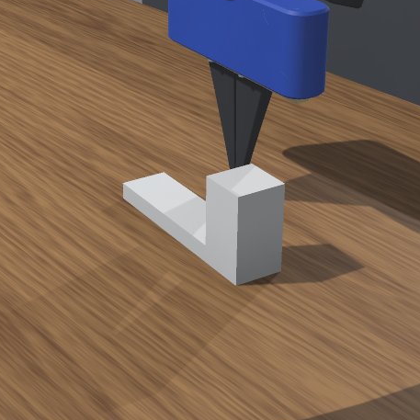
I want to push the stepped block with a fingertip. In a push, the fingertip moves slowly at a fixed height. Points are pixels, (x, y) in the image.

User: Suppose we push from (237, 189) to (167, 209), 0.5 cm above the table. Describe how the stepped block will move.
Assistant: It slides, and turns counterclockwise by about 20° (seen from above).
